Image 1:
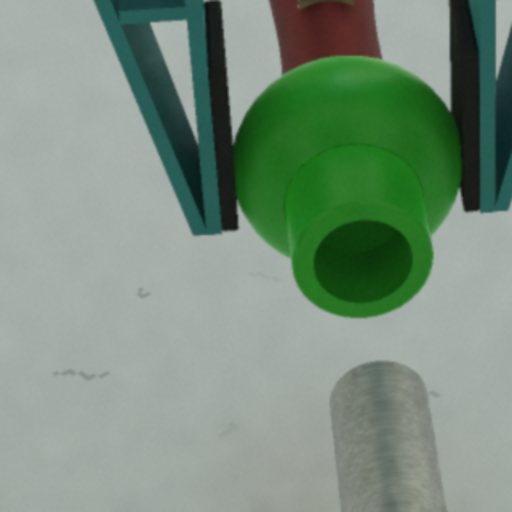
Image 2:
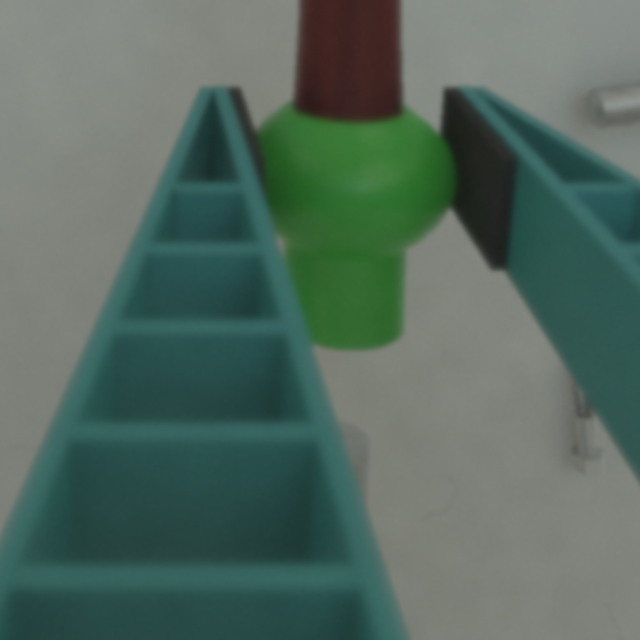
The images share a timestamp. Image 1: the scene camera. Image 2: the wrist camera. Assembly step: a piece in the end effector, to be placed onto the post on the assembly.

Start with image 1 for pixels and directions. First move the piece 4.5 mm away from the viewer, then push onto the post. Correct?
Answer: Yes. It's already straight, so go ahead.
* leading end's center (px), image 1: x=363, y=261
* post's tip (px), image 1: x=378, y=400
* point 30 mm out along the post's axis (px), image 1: x=355, y=225
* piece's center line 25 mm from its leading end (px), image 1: x=342, y=131
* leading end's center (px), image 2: x=343, y=325
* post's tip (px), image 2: x=331, y=437
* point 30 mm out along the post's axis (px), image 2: x=338, y=201
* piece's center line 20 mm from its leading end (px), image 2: x=346, y=158
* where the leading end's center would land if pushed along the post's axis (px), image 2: x=338, y=457
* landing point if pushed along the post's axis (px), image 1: x=376, y=361
